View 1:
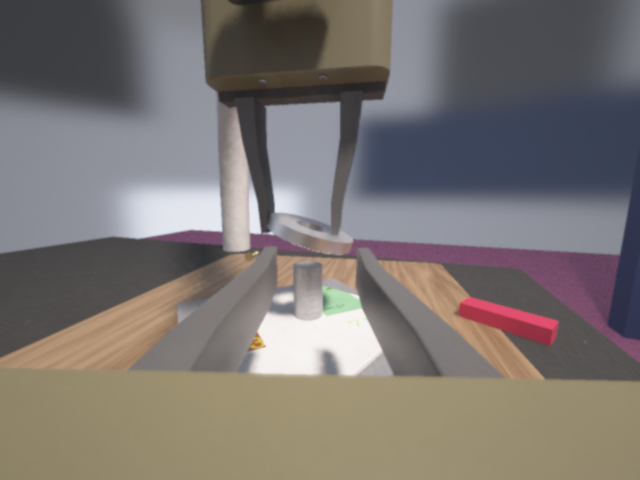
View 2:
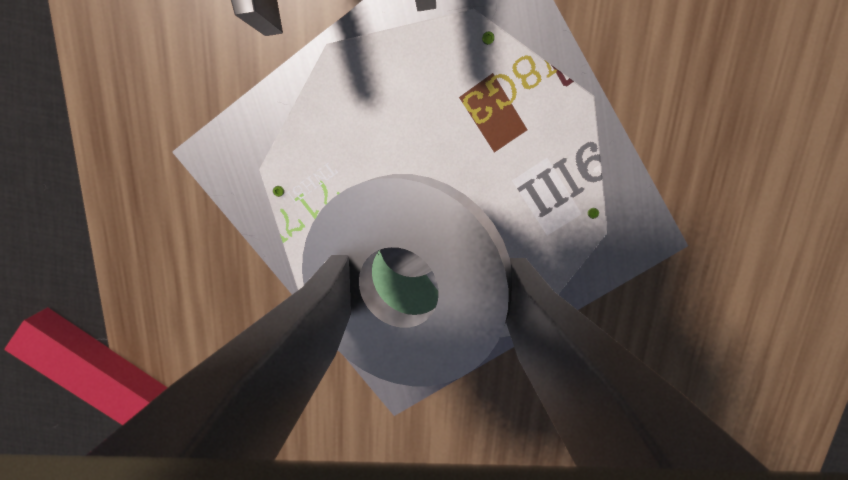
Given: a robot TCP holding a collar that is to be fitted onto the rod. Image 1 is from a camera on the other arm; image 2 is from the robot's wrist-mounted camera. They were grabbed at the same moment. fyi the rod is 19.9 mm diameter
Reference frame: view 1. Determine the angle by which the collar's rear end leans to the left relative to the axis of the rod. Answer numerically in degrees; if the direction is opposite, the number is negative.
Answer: -18

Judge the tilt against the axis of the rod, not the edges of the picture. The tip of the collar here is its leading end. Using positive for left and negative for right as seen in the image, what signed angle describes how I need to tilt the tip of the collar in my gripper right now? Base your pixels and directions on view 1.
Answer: -18°

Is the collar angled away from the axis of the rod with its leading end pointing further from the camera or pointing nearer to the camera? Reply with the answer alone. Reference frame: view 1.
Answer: Further

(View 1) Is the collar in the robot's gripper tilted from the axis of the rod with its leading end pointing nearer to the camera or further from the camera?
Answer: Further

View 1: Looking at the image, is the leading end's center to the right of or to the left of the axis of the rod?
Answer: Right

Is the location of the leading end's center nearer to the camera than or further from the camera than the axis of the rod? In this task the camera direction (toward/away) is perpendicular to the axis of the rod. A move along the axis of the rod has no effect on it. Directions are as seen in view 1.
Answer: Further

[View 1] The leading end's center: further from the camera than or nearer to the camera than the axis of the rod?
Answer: Further
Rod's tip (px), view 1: (307, 264)
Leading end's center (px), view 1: (308, 237)
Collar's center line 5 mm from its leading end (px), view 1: (311, 230)
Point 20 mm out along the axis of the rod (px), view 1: (307, 235)
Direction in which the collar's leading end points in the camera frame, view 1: [-0.30, 0.93, 0.22]
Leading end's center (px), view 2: (408, 277)
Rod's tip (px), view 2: (412, 246)
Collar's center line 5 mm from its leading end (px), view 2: (401, 284)
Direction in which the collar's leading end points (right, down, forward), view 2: [0.32, -0.27, 0.91]
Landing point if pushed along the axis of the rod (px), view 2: (411, 255)
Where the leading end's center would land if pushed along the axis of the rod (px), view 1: (308, 263)
